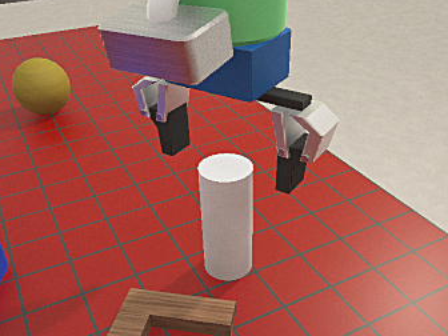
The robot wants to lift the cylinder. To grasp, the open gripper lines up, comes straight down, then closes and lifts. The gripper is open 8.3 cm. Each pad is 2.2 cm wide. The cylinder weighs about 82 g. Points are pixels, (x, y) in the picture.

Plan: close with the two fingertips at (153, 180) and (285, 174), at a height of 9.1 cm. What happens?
The fingers miss it, and close on air.
